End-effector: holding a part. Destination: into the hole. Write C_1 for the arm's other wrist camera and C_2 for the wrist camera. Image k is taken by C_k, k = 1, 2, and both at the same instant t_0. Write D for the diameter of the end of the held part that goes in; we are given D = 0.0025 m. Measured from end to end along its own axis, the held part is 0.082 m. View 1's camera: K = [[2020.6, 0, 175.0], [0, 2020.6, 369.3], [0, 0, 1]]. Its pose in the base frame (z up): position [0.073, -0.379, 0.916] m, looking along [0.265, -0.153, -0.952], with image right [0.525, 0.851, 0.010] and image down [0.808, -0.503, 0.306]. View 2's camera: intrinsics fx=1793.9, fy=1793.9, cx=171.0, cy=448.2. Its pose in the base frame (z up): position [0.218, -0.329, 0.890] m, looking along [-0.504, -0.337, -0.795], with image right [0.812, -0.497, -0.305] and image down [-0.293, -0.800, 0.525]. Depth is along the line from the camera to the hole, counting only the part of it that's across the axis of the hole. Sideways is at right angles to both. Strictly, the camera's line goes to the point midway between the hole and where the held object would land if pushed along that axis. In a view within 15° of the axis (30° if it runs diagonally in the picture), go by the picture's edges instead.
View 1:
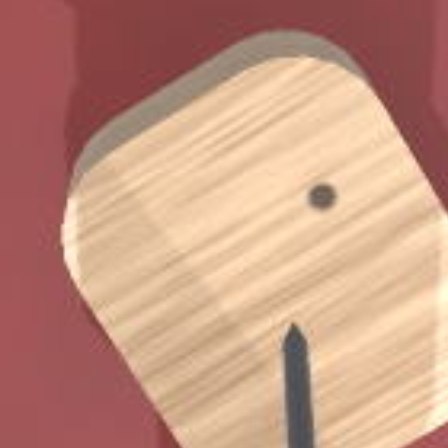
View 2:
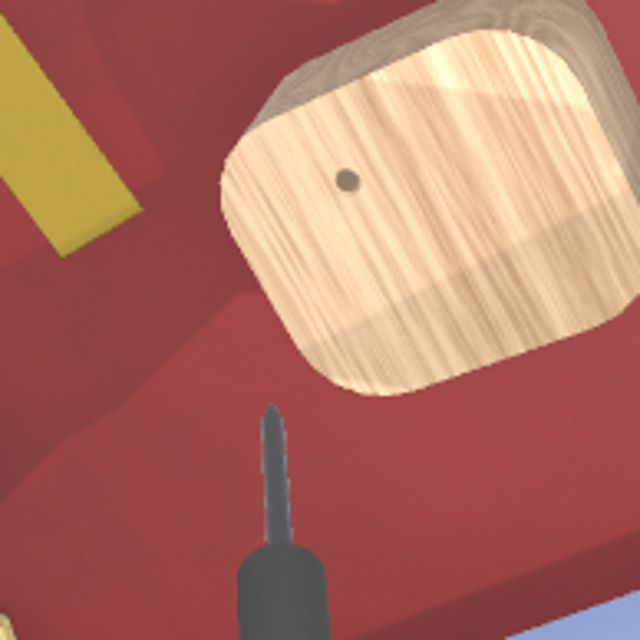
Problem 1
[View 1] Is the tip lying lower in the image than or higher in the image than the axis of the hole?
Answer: Lower

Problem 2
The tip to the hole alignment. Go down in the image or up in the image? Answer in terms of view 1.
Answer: Up

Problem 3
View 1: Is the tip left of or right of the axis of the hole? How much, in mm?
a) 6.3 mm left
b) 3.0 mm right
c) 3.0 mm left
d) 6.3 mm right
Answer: a

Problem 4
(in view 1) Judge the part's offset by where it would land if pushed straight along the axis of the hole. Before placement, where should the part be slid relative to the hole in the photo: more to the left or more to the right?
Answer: It should be slid more to the right.

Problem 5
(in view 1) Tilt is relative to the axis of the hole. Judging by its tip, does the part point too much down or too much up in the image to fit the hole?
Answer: up

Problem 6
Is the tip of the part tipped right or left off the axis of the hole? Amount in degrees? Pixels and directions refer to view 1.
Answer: 1 deg right
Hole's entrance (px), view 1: (322, 197)
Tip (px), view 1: (293, 323)
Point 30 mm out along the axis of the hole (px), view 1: (345, 261)
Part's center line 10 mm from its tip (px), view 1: (297, 382)
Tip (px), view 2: (271, 403)
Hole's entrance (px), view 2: (345, 182)
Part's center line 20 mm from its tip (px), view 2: (277, 511)
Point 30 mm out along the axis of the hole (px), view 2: (286, 288)
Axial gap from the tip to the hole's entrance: 44.9 mm
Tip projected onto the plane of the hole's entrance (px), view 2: (360, 229)
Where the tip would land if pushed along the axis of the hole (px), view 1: (269, 217)

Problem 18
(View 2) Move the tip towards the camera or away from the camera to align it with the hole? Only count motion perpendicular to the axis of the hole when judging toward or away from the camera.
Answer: Towards

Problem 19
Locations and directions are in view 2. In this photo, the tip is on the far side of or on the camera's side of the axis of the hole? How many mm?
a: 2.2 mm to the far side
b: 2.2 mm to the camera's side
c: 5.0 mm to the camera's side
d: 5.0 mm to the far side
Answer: d
